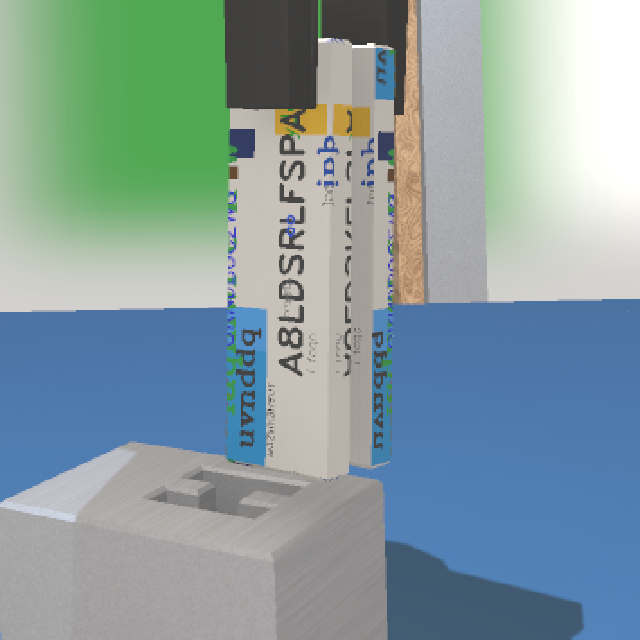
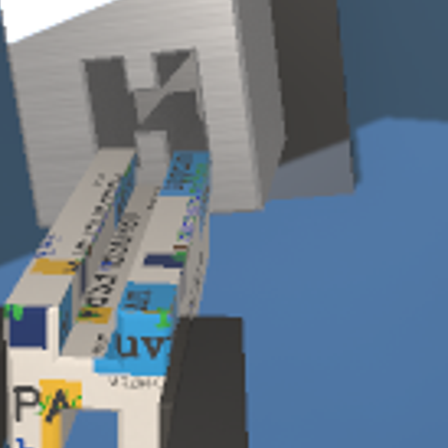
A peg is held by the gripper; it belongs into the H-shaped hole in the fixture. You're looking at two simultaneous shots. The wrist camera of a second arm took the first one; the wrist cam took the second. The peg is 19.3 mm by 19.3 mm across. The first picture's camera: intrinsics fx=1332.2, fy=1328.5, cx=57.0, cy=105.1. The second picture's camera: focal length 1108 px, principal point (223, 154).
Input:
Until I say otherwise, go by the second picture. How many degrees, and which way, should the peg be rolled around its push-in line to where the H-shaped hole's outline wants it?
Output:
9° counterclockwise.
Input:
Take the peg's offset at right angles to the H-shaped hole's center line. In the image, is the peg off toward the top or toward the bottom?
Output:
Bottom
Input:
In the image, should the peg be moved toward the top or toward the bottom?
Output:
Top
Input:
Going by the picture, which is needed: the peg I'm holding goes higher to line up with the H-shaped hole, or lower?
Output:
higher
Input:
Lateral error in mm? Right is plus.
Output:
3 mm
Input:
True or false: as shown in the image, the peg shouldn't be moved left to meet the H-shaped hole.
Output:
False
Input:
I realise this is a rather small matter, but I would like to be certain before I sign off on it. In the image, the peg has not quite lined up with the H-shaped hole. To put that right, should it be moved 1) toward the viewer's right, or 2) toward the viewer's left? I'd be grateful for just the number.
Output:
2
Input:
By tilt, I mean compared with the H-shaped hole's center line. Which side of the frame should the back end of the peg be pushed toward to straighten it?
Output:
Left
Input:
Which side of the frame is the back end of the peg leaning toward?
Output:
Right
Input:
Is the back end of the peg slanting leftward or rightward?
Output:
It slants rightward.
